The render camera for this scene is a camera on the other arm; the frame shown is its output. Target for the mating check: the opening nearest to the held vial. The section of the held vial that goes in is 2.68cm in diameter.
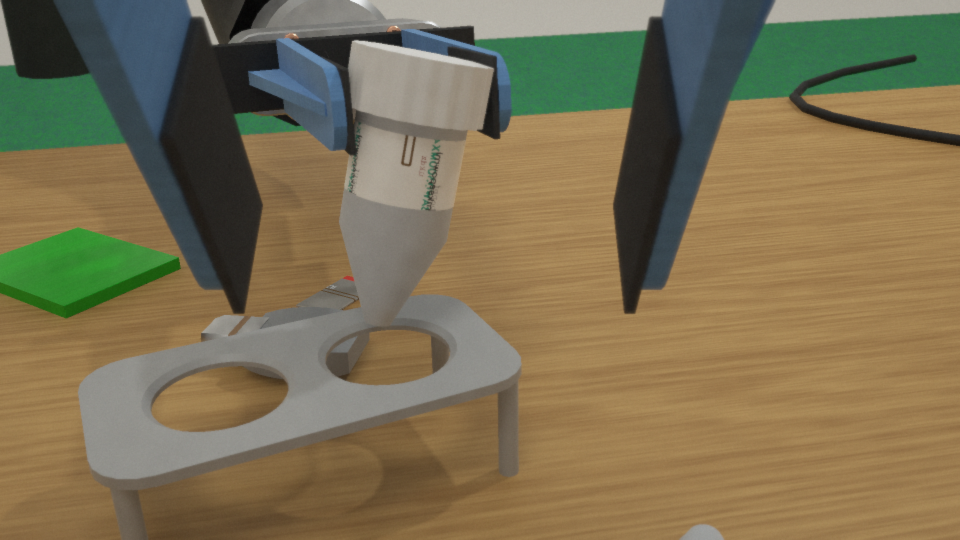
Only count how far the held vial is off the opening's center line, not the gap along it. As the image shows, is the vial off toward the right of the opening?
No
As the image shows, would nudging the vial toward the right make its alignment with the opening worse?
No
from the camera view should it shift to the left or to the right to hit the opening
to the right
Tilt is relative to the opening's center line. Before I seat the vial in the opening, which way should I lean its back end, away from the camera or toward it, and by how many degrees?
Toward the camera, by 7 degrees.
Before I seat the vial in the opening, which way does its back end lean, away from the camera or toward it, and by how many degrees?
Away from the camera, by 7 degrees.
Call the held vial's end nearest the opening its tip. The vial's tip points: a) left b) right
a
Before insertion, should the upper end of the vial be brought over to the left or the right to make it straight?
left
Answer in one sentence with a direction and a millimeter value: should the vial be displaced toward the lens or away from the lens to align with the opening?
It should be displaced 8.5 mm toward the lens.
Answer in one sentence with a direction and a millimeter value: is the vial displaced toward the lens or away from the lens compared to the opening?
It is displaced 8.5 mm away from the lens.
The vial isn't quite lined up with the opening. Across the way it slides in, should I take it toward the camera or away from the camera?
toward
